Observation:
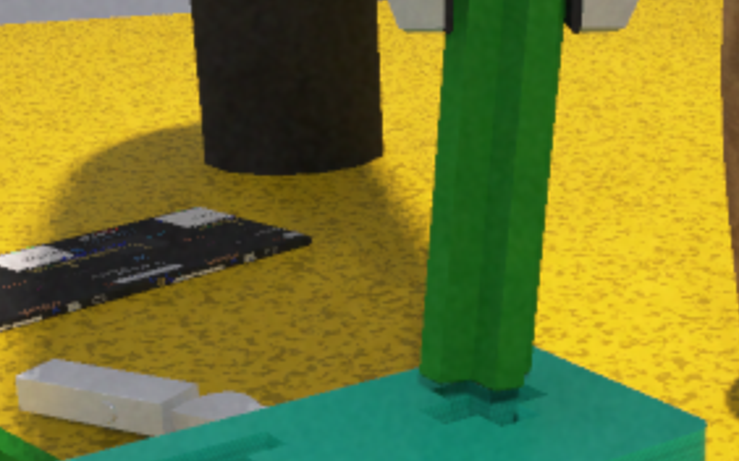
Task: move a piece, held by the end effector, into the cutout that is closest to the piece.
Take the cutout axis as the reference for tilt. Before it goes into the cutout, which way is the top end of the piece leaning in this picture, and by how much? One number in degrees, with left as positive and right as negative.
-6.3°
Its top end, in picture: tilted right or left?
right
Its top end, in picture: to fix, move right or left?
left
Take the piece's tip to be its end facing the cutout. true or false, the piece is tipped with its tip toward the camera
true
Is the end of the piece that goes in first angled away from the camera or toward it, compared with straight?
toward
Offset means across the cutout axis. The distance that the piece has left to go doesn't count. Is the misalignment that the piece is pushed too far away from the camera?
Yes
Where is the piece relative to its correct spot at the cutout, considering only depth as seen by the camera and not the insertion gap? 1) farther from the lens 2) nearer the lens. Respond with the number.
1
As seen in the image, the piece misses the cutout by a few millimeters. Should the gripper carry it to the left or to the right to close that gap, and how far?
To the right, 1.1 mm
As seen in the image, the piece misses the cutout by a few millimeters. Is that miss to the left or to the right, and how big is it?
To the left, 1.1 mm
